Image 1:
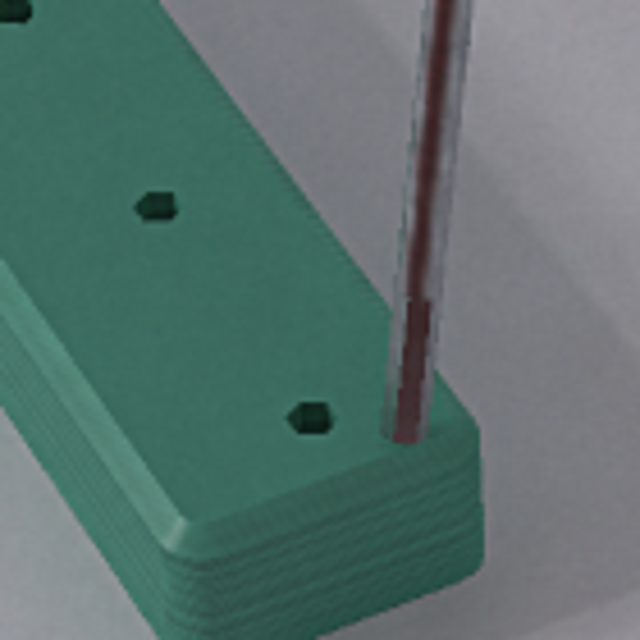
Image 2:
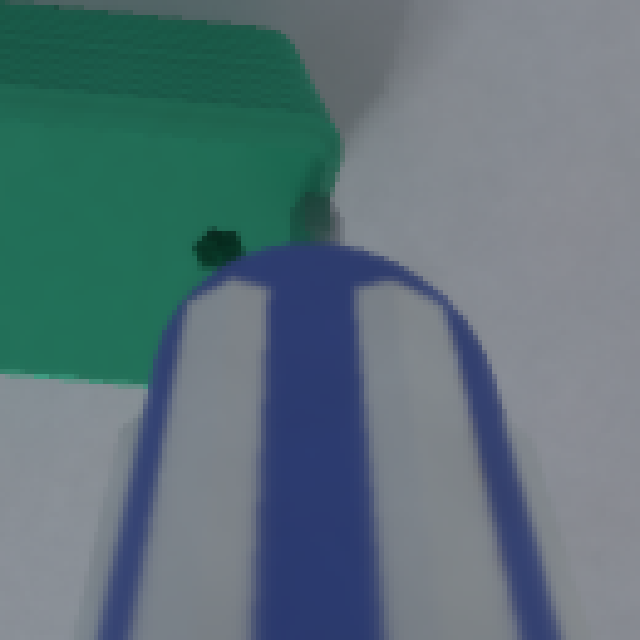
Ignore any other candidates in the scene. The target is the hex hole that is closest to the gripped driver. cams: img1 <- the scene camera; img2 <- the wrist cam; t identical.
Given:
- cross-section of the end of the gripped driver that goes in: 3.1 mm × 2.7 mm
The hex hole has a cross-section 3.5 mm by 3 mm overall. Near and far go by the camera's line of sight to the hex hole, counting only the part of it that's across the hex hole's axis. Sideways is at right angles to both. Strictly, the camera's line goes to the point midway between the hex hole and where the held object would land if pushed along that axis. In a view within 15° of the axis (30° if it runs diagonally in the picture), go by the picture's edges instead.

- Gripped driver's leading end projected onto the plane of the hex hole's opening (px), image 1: [403, 447]
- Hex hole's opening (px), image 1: [312, 418]
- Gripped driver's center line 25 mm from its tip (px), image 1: [442, 65]
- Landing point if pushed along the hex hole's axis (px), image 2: [312, 206]
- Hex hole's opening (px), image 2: [218, 249]
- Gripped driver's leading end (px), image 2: [315, 213]
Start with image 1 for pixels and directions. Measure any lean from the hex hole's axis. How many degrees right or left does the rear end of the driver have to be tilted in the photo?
9° left.
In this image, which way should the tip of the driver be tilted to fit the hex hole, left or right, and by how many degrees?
Right, 9 degrees
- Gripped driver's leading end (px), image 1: [403, 438]
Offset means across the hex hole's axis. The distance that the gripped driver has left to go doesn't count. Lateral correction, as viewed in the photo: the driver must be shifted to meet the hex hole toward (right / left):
Left
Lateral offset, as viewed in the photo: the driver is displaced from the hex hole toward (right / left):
Right
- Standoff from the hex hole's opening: 1 mm
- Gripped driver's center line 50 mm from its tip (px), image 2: [324, 508]
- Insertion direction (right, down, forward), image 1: [0.00, 0.71, 0.70]
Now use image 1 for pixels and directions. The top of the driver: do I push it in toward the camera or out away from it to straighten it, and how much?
In toward the camera, 25 degrees
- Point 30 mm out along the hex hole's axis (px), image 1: [285, 67]
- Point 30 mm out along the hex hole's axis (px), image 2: [352, 602]
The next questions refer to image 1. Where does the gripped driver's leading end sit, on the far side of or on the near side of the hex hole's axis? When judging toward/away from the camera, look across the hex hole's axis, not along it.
Near side
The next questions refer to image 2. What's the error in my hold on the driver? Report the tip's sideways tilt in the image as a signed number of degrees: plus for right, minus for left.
6°
